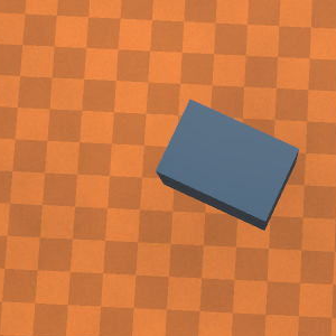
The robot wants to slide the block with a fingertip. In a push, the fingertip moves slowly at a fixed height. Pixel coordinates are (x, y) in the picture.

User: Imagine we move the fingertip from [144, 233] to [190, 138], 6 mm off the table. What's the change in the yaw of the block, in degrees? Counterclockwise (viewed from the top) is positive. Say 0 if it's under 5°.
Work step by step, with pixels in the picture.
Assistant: In the picture, it goes mostly up.
The center of mass is at [228, 167]. Projected to the push's height, it's at [229, 171].
The push's line passes left of the center of mass.
Pushing up, left of the center of mass, turns it clockwise.
Answer: -52
